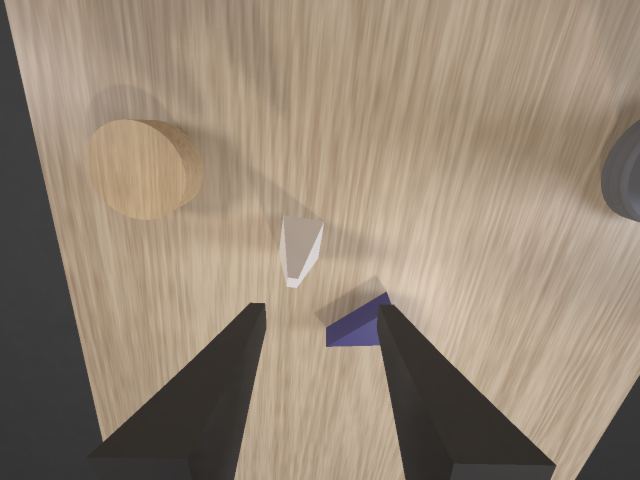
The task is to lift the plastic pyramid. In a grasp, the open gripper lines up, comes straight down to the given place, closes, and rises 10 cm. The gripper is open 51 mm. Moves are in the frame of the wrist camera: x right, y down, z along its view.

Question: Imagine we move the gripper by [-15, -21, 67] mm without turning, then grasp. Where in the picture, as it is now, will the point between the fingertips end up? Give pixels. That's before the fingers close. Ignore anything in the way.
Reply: [298, 259]

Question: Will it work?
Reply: Yes

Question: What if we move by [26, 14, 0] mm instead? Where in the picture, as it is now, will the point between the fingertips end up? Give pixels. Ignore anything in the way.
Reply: [378, 345]

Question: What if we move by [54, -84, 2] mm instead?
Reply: [438, 133]

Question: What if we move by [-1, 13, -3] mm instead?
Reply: [318, 346]

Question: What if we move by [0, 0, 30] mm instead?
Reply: [321, 301]
